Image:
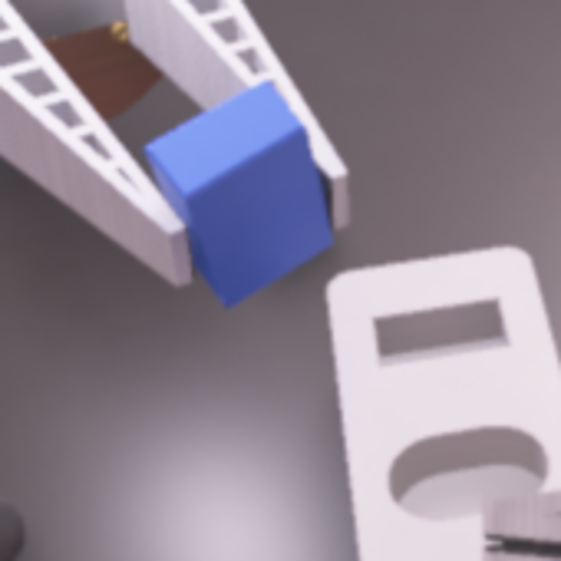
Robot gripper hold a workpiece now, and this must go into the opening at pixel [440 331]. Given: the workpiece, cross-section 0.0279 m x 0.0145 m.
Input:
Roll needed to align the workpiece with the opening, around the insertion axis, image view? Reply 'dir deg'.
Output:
cw 26.8
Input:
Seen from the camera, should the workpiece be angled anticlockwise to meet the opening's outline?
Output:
No
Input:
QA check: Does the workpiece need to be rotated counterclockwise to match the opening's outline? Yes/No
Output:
No
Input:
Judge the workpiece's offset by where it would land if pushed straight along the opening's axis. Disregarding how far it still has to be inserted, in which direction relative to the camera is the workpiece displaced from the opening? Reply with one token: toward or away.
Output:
away
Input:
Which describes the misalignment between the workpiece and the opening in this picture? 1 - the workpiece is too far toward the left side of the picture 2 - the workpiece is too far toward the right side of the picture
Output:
1
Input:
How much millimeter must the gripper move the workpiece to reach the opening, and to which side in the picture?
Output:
36 mm to the right
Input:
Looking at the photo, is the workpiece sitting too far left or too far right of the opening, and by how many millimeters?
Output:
Too far left, 36 mm
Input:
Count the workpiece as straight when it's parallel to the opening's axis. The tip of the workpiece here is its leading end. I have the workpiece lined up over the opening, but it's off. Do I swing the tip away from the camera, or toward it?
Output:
Toward the camera.
